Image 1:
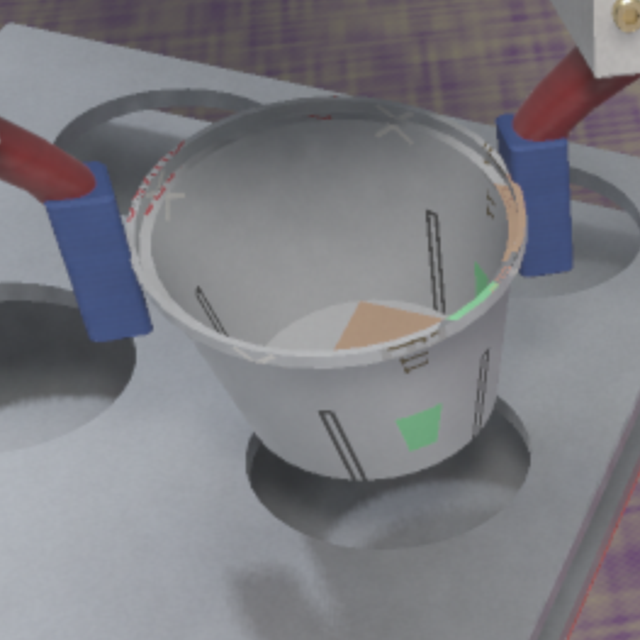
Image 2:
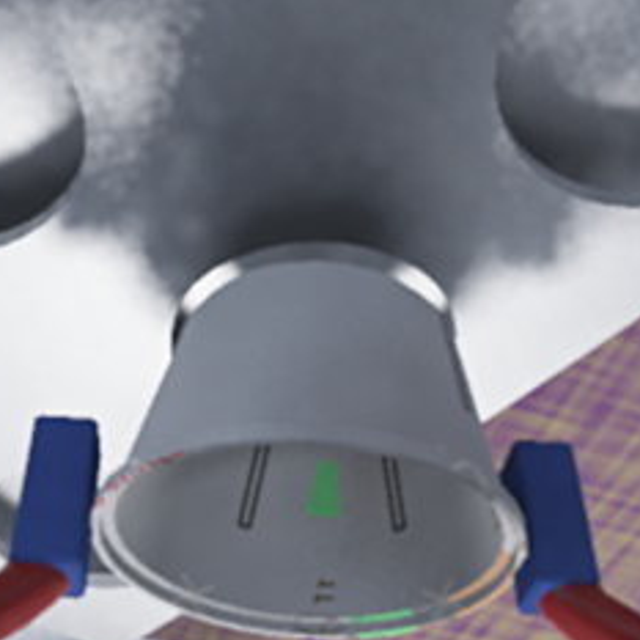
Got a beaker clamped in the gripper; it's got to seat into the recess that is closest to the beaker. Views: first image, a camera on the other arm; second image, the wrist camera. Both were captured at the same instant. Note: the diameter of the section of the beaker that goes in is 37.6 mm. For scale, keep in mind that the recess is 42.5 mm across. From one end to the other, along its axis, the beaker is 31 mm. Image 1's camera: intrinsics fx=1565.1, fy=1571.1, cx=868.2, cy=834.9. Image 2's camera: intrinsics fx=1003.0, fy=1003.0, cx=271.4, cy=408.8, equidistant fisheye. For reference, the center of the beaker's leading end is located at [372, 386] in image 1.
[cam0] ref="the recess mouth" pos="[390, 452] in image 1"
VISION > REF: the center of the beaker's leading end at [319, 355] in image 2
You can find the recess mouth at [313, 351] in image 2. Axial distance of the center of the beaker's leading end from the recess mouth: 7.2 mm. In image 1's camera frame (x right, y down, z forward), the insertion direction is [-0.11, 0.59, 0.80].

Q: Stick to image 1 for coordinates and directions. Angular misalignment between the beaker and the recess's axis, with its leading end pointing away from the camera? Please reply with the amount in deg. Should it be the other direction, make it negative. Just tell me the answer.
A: 6

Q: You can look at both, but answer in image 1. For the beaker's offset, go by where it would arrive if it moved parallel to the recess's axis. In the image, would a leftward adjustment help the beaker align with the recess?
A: No

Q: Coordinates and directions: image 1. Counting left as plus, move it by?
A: -1 mm

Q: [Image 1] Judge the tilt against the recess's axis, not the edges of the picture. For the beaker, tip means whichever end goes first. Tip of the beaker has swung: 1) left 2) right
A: 2

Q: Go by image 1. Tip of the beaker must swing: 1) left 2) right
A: 1

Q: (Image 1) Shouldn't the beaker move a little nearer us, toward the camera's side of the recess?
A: Yes

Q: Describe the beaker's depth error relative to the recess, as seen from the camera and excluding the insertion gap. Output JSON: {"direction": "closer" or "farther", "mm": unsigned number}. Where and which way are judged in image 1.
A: {"direction": "farther", "mm": 7}
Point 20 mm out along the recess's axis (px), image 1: [372, 343]
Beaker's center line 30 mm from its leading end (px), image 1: [330, 221]
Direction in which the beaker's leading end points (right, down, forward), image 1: [-0.09, 0.50, 0.86]
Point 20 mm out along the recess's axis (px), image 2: [317, 461]
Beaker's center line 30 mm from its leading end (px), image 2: [307, 553]
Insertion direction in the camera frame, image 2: [0.00, -0.77, 0.64]
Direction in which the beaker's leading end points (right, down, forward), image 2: [0.08, -0.82, 0.56]
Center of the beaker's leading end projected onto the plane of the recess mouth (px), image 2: [318, 318]
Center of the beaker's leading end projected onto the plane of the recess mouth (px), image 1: [378, 424]
